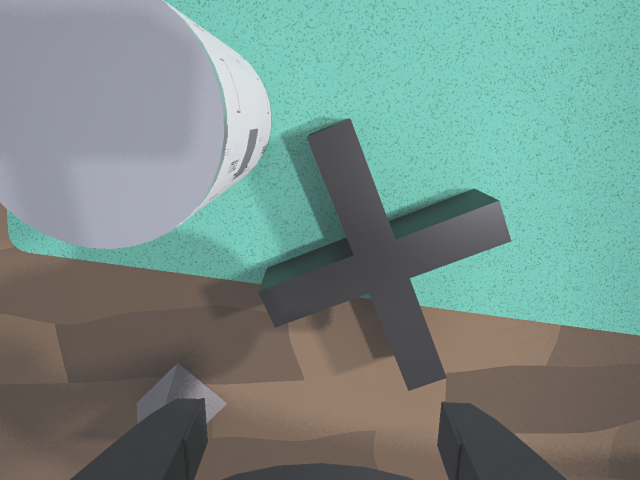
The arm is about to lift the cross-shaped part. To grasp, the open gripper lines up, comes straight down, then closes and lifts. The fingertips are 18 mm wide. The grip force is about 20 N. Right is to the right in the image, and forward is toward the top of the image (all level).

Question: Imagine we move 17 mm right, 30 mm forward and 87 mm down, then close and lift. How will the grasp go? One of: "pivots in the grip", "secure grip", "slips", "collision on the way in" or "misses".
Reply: collision on the way in

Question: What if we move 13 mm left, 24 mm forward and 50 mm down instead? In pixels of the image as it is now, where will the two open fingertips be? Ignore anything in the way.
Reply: (202, 294) and (383, 296)

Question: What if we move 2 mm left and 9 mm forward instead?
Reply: (197, 397) and (433, 401)

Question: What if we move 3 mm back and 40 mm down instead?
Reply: (231, 363) and (414, 366)

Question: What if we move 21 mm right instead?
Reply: (268, 420) and (501, 423)

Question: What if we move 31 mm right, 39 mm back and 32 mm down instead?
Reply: (303, 447) and (485, 450)
